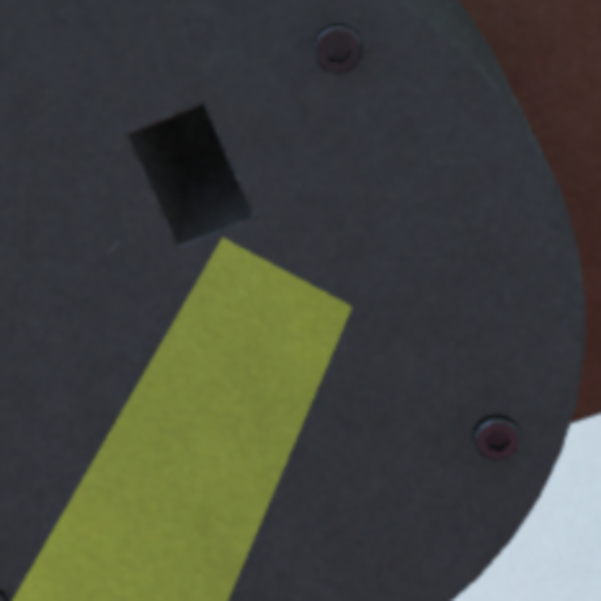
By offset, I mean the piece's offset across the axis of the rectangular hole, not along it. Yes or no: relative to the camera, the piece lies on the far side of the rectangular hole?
No
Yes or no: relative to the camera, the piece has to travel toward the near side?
No
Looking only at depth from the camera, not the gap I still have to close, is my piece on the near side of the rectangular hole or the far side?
It's on the near side.
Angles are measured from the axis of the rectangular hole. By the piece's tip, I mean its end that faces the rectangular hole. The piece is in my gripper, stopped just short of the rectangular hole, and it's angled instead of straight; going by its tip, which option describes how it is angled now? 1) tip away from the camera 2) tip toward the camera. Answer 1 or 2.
2
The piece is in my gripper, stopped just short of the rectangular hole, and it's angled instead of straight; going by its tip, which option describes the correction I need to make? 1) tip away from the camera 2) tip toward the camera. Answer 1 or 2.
1
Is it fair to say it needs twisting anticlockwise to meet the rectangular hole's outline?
No
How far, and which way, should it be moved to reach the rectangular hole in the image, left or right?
8.3 mm left
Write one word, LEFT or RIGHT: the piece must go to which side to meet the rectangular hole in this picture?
LEFT
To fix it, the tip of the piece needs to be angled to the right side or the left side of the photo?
It needs to be angled to the left side.
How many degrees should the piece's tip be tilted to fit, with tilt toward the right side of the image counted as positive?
-14°
